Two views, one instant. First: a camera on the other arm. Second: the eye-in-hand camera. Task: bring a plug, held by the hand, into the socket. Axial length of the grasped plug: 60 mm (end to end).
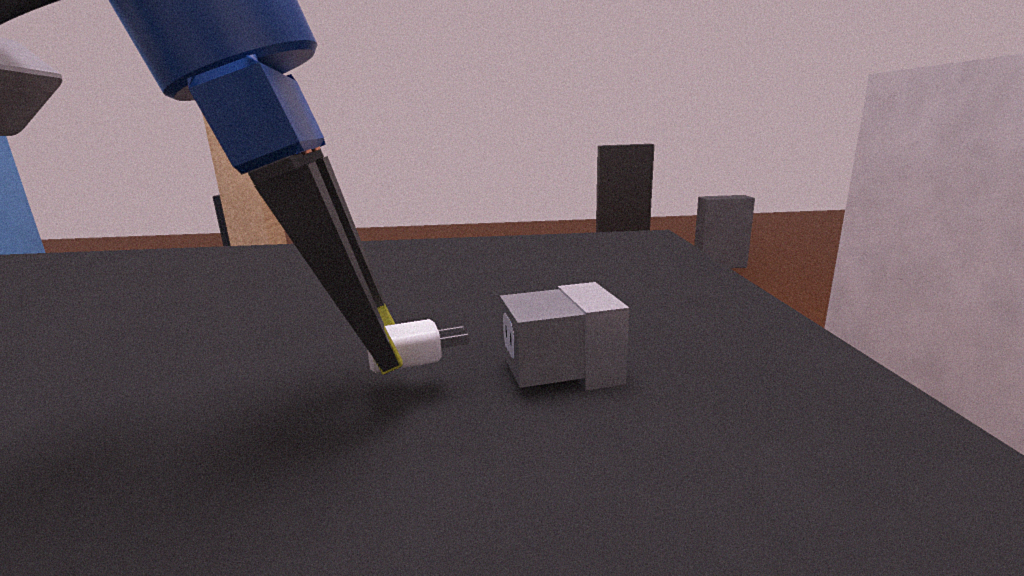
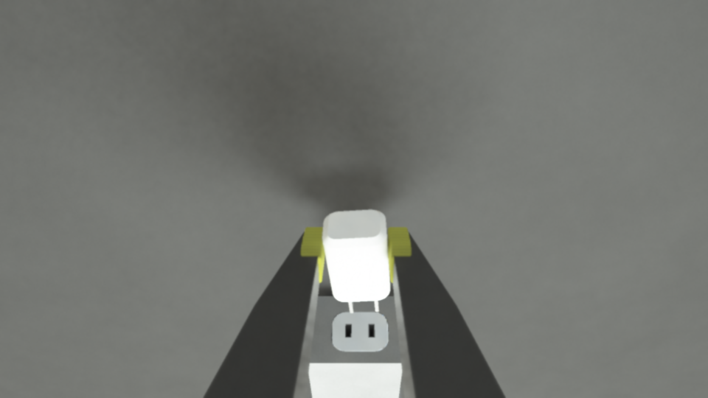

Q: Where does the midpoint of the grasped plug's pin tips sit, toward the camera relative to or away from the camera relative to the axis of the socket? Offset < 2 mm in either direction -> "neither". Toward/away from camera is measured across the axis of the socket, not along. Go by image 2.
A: Toward
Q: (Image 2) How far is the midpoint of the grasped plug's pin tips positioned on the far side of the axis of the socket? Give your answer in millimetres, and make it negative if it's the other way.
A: -3
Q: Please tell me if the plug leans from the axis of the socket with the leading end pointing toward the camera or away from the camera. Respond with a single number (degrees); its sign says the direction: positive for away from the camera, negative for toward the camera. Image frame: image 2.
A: -0.4
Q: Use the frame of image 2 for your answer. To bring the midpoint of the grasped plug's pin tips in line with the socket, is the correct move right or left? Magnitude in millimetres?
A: 2 mm left
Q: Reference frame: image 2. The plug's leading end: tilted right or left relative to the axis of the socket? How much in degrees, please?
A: 4.7° right
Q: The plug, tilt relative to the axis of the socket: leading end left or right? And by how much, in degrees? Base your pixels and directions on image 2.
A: 4.7° right
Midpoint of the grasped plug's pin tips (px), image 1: [466, 334]
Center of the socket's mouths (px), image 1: [508, 335]
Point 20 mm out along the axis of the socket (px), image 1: [477, 339]
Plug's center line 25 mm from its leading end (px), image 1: [426, 341]
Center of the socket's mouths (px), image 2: [360, 330]
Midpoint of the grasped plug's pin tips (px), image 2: [364, 307]
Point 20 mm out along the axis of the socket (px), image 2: [360, 309]
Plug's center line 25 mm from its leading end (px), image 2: [360, 276]
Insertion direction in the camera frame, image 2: [0.00, 0.73, 0.68]
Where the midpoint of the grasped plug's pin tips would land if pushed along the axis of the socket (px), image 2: [364, 335]
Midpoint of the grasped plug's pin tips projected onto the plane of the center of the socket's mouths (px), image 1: [507, 329]
